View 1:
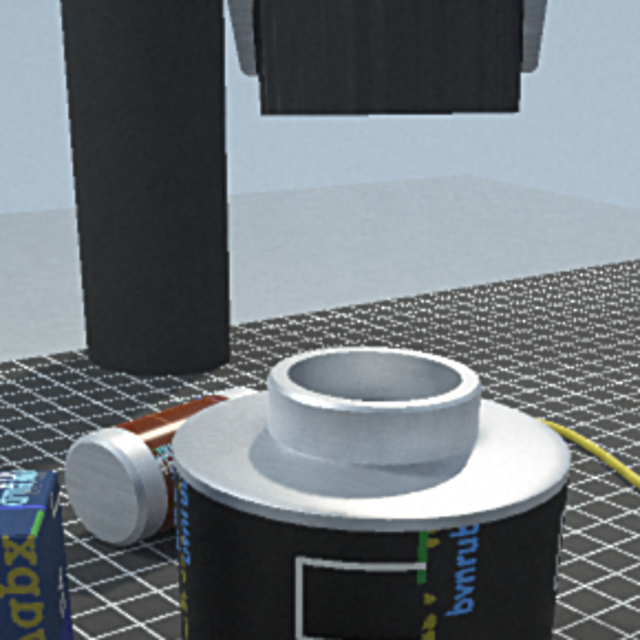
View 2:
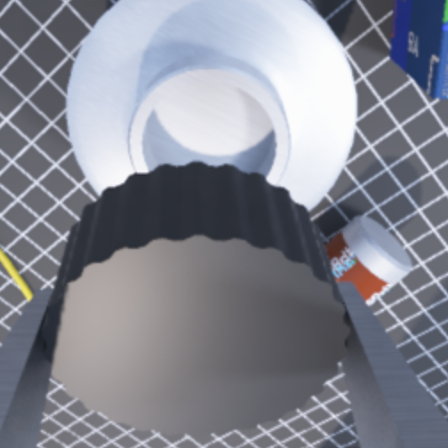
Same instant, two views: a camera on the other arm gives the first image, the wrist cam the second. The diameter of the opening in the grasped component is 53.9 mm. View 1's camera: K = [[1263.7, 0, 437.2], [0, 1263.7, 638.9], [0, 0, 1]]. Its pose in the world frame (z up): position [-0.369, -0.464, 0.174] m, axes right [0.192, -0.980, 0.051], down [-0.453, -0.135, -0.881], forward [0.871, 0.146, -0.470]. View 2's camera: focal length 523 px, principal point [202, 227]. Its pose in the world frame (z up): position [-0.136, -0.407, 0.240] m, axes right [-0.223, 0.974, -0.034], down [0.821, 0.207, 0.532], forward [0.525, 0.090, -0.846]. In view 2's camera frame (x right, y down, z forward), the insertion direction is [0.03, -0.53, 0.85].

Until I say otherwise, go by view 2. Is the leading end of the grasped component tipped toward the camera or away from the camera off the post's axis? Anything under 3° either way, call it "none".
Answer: toward

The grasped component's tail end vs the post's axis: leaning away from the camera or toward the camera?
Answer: away

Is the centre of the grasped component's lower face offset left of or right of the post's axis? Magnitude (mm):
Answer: left, 1.5 mm

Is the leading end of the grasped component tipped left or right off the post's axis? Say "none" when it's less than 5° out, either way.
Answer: none

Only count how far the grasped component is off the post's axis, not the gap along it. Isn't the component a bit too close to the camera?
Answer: No

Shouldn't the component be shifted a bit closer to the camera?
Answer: Yes
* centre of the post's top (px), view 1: [375, 375]
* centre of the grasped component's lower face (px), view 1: [390, 114]
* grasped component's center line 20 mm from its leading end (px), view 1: [388, 17]
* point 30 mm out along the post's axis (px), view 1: [379, 251]
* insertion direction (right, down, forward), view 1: [-0.05, 0.88, 0.47]
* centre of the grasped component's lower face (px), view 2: [195, 272]
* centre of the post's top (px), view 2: [209, 148]
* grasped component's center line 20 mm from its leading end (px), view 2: [196, 340]
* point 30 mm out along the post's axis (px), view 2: [206, 193]
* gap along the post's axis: 59.7 mm
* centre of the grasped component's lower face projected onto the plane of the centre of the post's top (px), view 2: [203, 162]
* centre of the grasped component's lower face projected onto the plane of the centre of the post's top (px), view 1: [382, 369]
